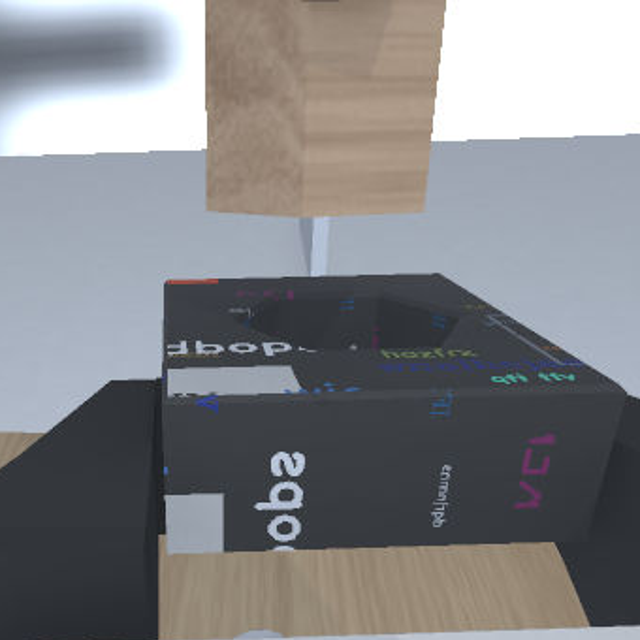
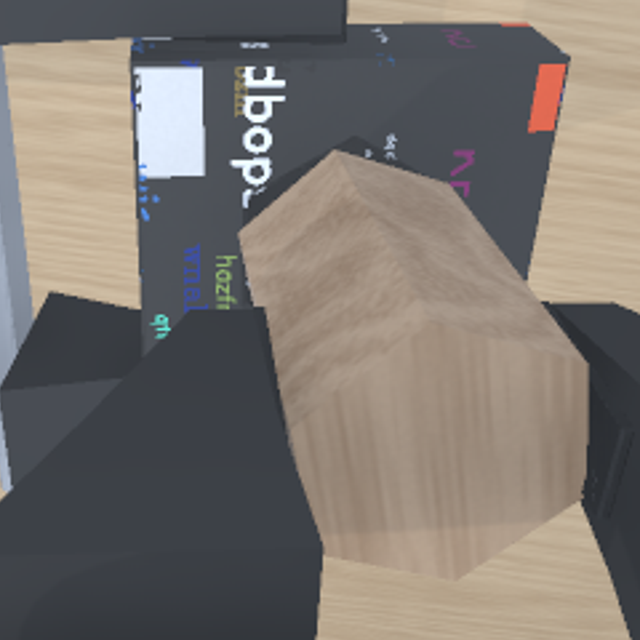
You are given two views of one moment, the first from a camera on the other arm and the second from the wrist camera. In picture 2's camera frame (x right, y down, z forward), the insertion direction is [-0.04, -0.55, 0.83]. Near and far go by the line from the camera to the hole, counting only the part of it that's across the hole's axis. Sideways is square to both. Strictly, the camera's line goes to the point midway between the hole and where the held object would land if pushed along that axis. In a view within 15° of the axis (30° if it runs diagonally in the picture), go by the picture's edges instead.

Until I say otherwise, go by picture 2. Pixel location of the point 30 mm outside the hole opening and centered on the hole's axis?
[386, 367]

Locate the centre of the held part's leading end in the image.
[351, 263]

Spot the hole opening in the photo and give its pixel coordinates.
[346, 252]

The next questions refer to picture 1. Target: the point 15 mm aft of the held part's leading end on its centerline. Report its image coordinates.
[325, 73]

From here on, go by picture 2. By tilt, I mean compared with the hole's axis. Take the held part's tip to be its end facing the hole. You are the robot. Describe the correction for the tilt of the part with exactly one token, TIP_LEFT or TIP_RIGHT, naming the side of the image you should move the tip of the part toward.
TIP_RIGHT

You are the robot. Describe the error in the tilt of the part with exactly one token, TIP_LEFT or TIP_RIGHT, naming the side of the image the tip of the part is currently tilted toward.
TIP_LEFT

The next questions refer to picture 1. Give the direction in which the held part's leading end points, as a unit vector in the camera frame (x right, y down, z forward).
[0.02, 0.92, 0.40]

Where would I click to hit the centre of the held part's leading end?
[318, 206]

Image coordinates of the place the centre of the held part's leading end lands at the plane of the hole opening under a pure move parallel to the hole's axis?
[311, 321]

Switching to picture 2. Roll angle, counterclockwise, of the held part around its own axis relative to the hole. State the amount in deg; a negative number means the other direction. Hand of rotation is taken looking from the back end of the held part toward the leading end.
12

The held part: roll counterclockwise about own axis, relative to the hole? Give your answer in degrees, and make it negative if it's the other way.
12

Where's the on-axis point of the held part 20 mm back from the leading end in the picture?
[389, 346]

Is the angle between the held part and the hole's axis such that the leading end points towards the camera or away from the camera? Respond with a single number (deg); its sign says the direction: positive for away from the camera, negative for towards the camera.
-1

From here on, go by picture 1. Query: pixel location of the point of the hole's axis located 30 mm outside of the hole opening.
[369, 72]

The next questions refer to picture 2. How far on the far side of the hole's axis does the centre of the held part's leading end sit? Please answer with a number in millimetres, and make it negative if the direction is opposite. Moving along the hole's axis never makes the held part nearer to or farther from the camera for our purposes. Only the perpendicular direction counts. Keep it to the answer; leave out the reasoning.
-6.0

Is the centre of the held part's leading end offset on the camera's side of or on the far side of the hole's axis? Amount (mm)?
6.0 mm to the camera's side

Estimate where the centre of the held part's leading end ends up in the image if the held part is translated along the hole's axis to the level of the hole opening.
[333, 214]

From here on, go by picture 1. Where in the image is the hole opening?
[349, 316]
